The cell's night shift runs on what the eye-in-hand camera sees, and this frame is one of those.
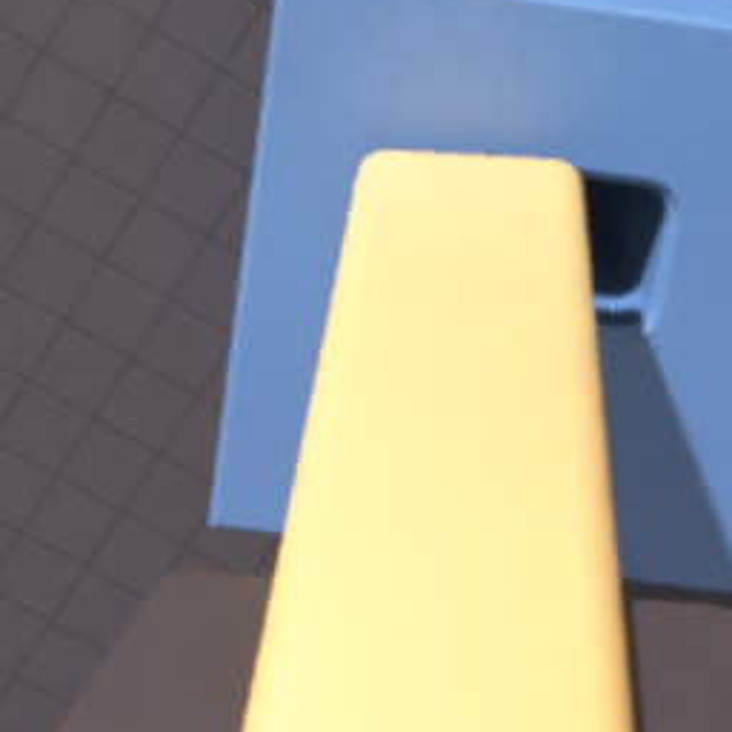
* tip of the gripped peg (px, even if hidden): [468, 220]
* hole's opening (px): [553, 250]
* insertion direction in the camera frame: [-0.01, -0.27, 0.96]
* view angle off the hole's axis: 20°
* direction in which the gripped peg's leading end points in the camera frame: [0.04, -0.38, 0.92]
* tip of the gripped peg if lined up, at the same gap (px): [555, 258]
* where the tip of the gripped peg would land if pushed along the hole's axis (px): [467, 213]
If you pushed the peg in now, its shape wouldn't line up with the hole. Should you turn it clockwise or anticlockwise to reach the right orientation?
Turn it clockwise.
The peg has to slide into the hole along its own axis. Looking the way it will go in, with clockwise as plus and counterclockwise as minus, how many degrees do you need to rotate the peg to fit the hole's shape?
+6°
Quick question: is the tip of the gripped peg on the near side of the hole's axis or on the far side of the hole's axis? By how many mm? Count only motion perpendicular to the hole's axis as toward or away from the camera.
near side, 4.8 mm
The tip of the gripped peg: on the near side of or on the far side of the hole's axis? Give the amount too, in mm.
near side, 4.8 mm
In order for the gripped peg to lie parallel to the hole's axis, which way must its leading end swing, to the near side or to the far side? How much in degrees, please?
far side, 6°
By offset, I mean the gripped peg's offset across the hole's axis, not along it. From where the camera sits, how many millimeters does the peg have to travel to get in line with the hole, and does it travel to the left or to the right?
7.1 mm, to the right
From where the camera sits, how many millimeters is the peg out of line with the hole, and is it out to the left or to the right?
7.1 mm, to the left
